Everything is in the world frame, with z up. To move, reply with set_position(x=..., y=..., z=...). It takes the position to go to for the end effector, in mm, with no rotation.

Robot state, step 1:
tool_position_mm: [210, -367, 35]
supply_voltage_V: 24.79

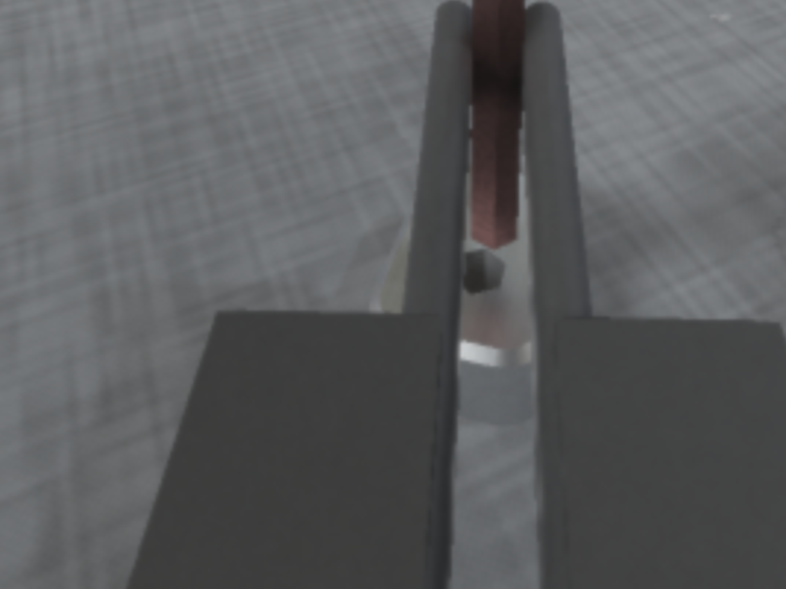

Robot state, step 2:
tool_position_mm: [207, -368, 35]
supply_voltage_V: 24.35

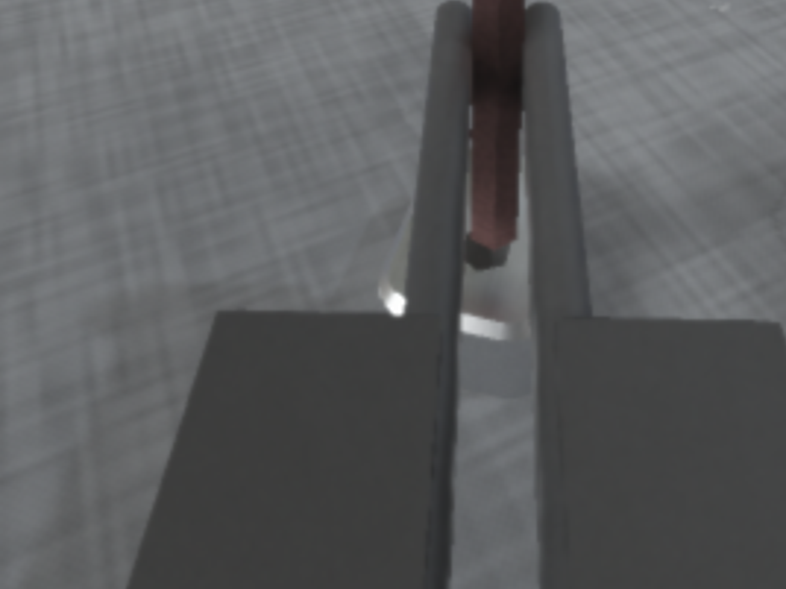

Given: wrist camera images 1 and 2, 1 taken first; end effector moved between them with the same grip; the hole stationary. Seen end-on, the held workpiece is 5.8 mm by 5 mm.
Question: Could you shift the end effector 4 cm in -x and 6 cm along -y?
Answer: set_position(x=167, y=-428, z=35)

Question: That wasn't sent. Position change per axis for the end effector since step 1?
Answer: [-3, -1, 0]
